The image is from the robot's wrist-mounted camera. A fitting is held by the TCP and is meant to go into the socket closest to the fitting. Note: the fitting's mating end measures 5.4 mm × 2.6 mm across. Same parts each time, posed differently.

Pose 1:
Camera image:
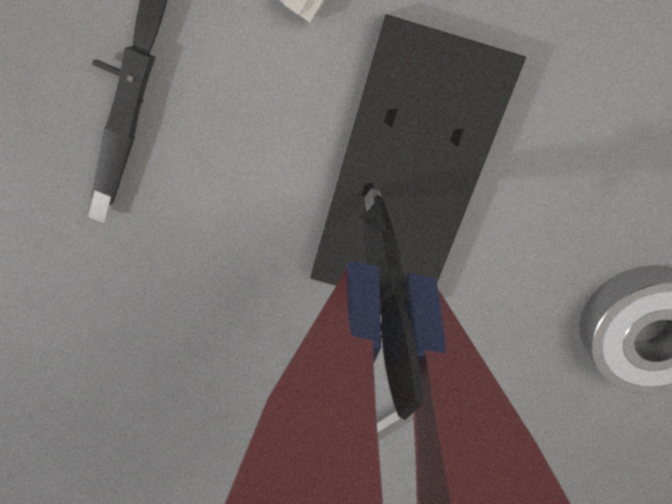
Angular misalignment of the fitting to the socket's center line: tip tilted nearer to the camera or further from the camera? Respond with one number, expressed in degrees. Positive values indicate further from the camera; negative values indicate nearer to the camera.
-6
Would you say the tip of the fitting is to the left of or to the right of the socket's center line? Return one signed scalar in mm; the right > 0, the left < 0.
1.2
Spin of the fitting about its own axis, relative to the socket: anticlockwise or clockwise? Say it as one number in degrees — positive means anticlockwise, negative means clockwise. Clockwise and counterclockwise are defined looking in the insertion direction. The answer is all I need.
-20
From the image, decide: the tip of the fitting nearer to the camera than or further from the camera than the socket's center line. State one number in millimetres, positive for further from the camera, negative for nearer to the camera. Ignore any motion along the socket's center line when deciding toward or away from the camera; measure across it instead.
0.3
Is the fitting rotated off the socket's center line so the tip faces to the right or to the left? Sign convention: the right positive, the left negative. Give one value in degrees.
-5
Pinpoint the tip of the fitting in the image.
(371, 195)
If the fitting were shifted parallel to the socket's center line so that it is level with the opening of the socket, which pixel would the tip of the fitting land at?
(371, 191)
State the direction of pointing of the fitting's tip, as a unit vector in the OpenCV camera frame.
[-0.02, -0.49, 0.87]

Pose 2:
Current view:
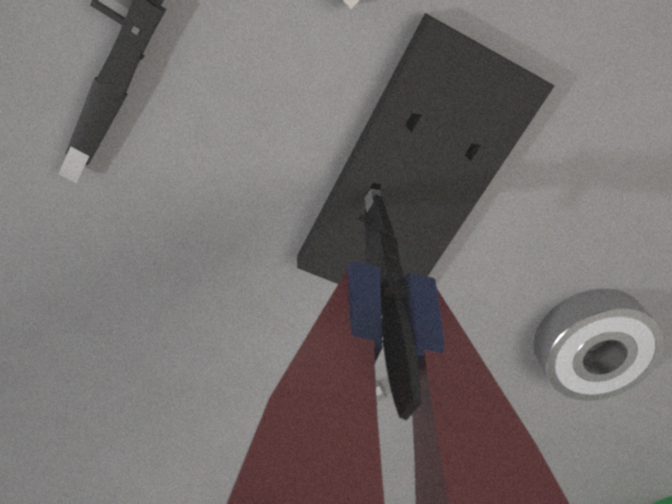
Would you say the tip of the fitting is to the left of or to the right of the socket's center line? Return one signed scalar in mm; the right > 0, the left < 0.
-1.2
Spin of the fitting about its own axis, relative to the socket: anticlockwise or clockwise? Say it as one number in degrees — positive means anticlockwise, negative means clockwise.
-3
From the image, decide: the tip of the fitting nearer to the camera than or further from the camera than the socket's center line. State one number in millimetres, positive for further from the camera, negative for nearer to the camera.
1.2
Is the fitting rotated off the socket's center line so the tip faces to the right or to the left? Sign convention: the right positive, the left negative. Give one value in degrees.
2
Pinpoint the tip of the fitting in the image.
(371, 195)
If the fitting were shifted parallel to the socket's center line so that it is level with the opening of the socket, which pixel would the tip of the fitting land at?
(371, 194)
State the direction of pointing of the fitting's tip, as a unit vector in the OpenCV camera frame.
[-0.02, -0.49, 0.87]

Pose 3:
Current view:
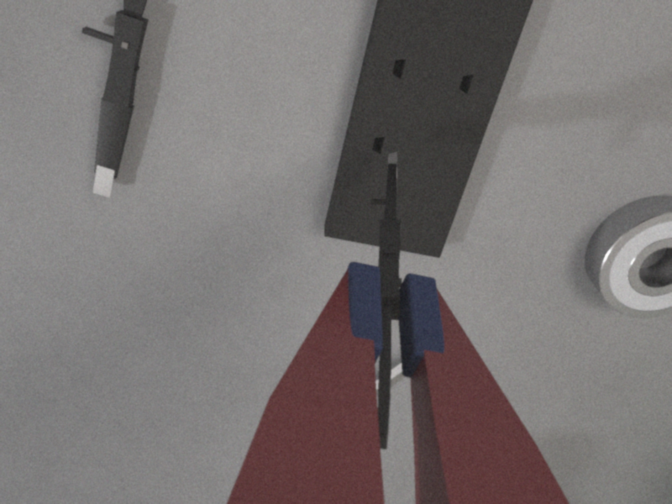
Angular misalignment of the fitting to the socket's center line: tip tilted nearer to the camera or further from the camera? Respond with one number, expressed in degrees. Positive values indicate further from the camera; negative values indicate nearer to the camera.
-12
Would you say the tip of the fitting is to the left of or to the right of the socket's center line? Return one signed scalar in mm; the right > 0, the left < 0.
3.1
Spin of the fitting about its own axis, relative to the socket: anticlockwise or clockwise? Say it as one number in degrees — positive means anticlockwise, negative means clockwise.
16
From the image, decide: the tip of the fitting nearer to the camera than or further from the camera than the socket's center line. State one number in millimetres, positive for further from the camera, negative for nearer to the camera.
1.5
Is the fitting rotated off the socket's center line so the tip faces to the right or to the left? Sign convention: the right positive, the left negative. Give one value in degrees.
10
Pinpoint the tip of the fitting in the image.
(392, 159)
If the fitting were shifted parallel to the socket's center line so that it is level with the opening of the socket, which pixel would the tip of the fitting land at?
(388, 146)
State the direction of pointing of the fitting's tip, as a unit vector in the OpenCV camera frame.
[0.10, -0.69, 0.72]
